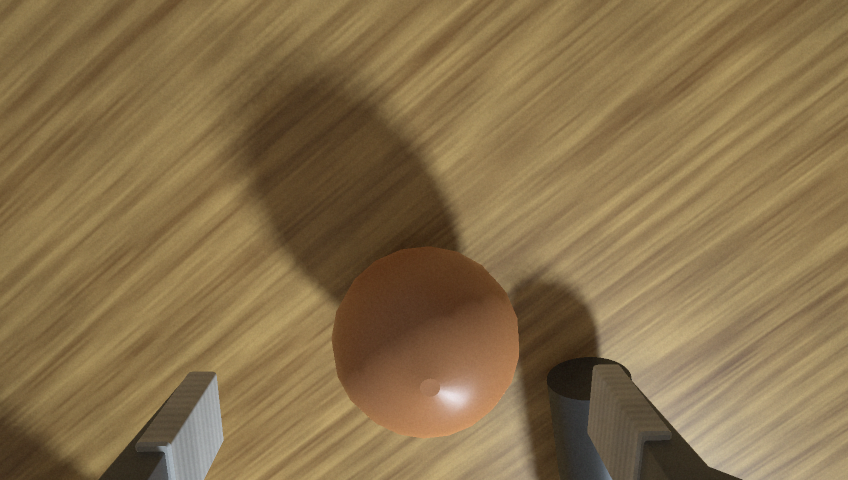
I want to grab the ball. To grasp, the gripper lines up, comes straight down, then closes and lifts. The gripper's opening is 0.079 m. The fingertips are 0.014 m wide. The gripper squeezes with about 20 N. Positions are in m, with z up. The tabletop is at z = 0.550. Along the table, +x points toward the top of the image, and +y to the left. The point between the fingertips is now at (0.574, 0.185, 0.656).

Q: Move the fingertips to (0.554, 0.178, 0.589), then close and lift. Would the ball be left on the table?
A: No

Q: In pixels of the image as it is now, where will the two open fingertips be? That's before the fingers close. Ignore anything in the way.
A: (309, 346) and (542, 343)

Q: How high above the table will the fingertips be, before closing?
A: 0.039 m

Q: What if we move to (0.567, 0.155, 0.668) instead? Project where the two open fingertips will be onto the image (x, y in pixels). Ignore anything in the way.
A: (358, 465) and (752, 456)

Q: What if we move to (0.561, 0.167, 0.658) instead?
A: (307, 463) and (669, 455)

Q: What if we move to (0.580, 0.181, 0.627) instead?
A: (267, 322) and (570, 317)

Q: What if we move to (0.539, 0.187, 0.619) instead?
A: (264, 442) and (533, 436)
